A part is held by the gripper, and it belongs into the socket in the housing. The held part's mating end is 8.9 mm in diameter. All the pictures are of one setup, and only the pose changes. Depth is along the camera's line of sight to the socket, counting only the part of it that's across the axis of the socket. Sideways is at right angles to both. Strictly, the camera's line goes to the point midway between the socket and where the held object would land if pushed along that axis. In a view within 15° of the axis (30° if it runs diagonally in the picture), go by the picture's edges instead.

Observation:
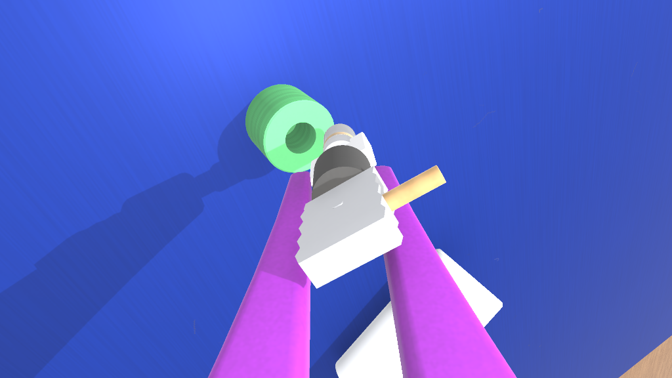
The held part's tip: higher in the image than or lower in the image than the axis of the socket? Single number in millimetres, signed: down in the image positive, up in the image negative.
-6.6

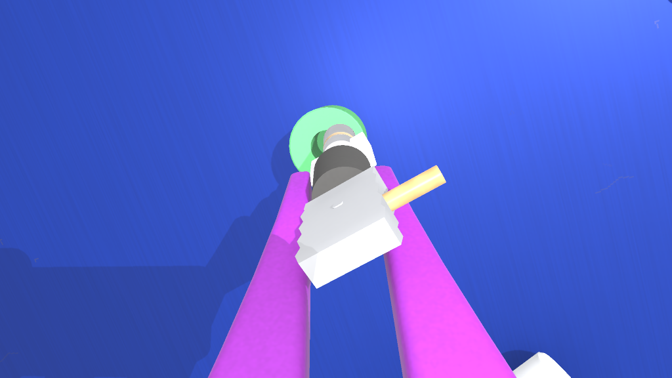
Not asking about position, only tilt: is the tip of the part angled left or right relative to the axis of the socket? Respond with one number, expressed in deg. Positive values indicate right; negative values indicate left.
-5.9
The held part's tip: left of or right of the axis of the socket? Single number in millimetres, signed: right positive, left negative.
3.6

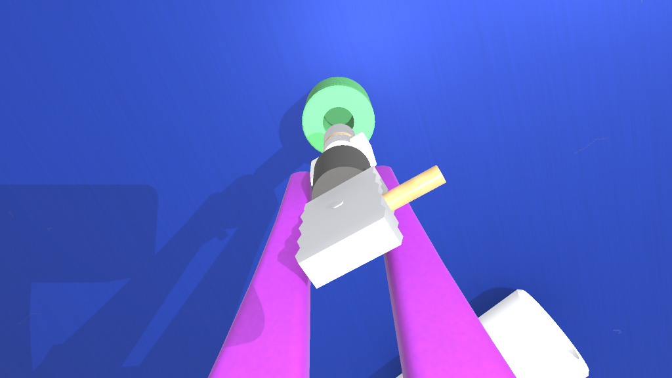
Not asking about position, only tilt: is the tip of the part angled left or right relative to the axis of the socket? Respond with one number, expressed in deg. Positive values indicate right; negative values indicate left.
-0.7
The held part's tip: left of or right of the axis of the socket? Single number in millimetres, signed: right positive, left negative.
0.3

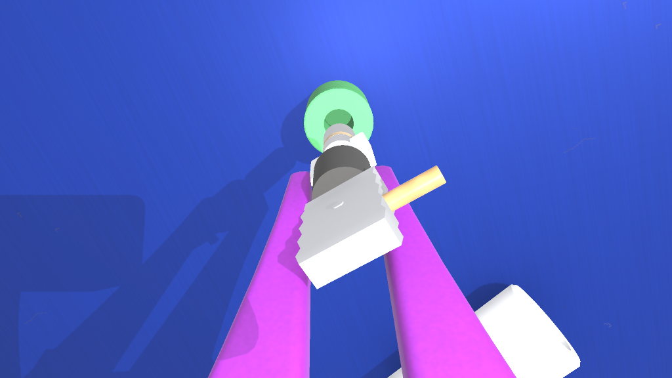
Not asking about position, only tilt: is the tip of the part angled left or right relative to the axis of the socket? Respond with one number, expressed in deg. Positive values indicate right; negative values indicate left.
-0.1
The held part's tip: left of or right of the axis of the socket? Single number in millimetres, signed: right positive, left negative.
-0.1

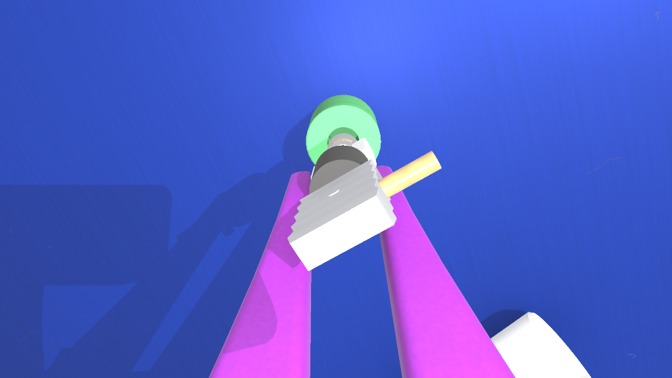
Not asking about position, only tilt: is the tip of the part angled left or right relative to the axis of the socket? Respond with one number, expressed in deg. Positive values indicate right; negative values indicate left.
0.3
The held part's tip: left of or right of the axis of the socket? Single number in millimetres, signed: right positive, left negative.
0.0

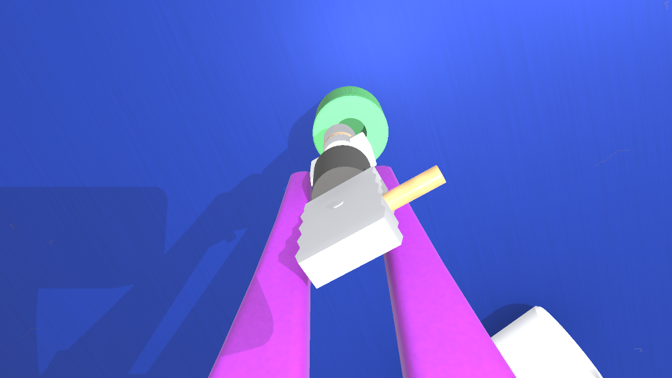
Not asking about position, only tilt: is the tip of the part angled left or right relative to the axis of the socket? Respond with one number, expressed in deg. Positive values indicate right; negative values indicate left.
-1.3
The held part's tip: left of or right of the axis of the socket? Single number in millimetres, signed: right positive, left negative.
-3.0

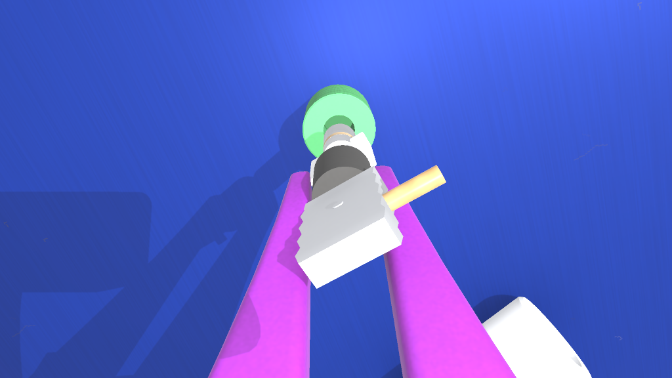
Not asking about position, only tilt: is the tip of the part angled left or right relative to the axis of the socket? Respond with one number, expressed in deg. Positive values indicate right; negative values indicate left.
0.0
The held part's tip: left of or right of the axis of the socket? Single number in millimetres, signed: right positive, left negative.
0.0

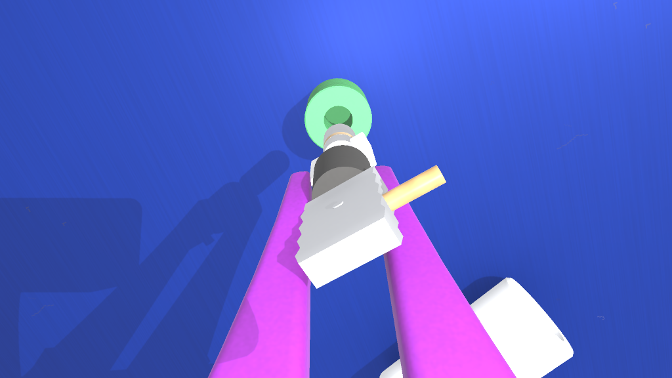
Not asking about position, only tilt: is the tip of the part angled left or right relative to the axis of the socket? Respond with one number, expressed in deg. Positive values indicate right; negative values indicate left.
0.0
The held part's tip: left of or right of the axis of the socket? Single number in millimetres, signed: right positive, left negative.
0.0
